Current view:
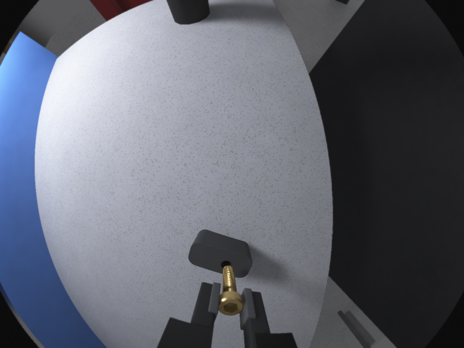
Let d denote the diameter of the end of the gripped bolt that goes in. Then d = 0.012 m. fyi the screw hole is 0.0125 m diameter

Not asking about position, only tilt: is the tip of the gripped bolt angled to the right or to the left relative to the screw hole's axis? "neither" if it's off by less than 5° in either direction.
neither
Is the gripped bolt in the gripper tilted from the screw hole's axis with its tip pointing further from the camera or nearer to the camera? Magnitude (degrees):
Further, 9°
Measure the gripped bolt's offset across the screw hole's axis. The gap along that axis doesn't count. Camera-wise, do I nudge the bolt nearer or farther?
farther
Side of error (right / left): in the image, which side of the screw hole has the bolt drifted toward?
Right
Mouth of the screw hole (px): (226, 265)
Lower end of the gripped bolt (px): (228, 270)
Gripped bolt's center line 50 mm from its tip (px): (229, 294)
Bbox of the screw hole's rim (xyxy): [220, 260, 231, 269]
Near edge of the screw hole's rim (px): (226, 260)
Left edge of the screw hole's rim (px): (220, 264)
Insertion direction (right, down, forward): [0.00, 0.00, 1.00]
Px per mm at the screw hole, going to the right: 0.9
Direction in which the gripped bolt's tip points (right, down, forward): [-0.04, 0.16, 0.99]
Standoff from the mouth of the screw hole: 14 mm
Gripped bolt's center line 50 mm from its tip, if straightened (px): (227, 301)
